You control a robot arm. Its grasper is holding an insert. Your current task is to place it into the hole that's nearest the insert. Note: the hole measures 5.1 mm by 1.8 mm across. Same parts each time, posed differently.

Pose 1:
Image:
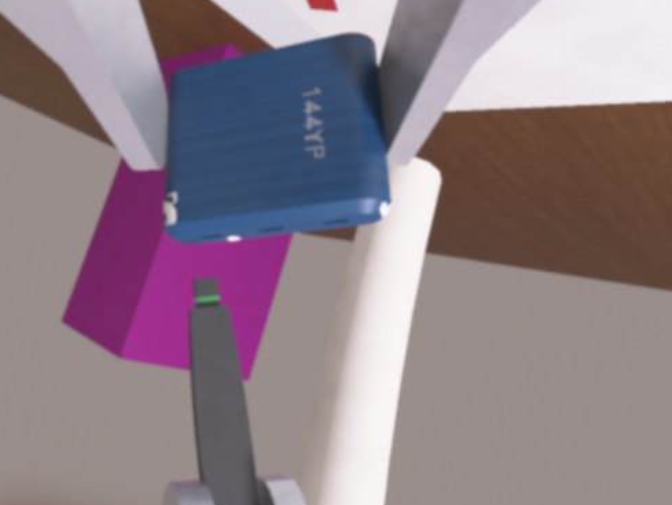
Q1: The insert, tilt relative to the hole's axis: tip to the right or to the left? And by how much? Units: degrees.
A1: 7° left
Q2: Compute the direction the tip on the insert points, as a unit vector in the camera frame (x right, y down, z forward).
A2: [-0.16, -0.92, 0.35]

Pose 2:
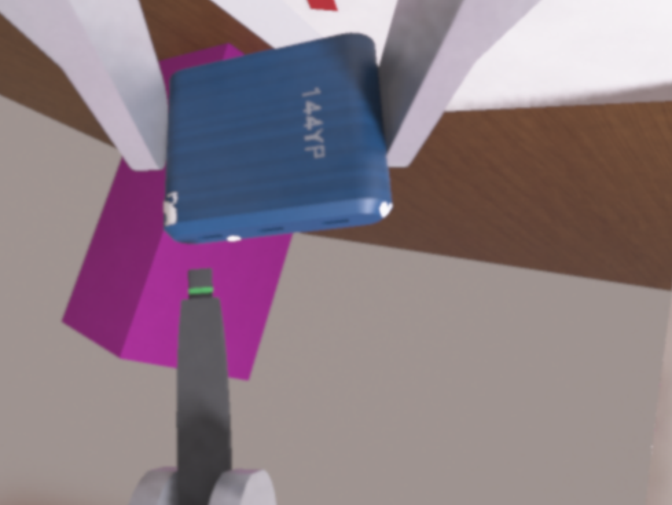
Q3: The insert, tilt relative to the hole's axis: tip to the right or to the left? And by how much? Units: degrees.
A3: 2° left
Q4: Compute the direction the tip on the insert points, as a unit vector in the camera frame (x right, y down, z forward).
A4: [-0.06, -0.96, 0.28]

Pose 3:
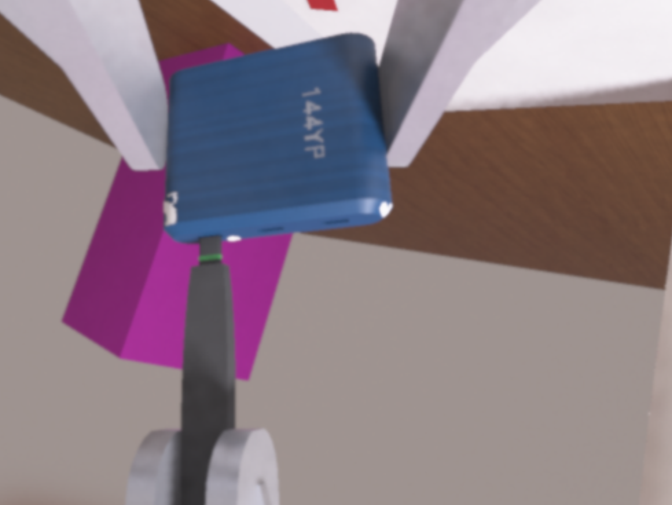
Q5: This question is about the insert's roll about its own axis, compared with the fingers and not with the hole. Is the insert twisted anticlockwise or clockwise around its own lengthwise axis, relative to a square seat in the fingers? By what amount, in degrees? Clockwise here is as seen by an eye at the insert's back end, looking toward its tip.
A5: 0°
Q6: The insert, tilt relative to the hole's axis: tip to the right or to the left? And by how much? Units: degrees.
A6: 0°
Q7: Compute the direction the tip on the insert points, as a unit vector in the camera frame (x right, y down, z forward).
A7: [-0.02, -0.95, 0.32]
